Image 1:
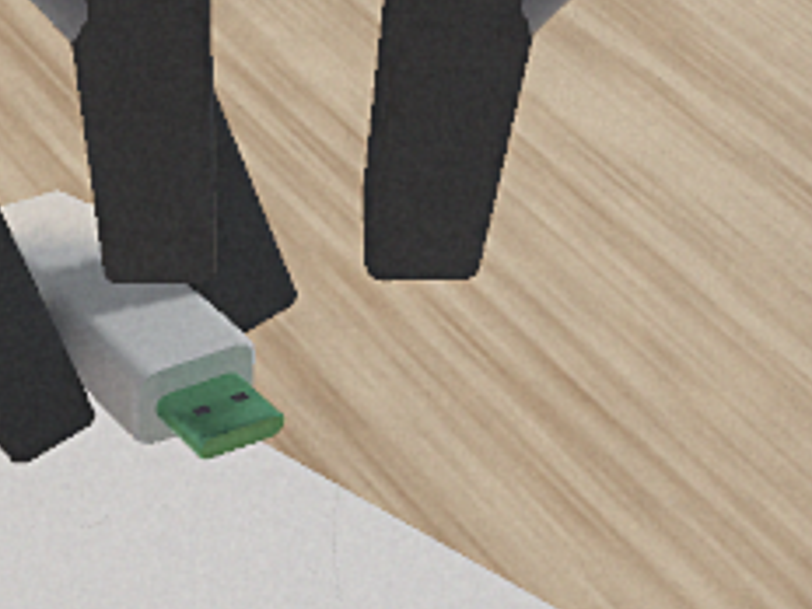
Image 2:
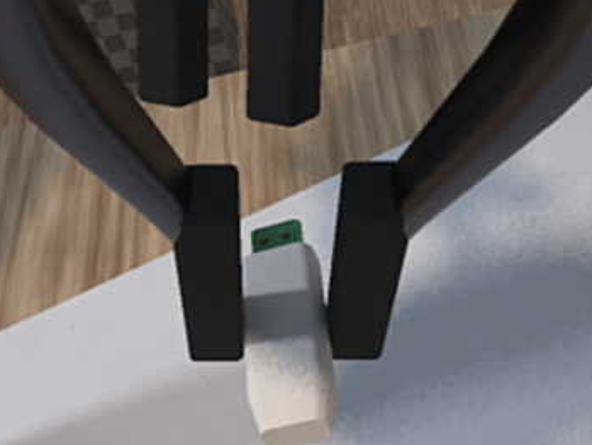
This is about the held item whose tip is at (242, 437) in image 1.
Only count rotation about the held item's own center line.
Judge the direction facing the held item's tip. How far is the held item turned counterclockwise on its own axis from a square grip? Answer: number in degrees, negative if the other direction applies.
-17.8

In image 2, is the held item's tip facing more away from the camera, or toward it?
Away
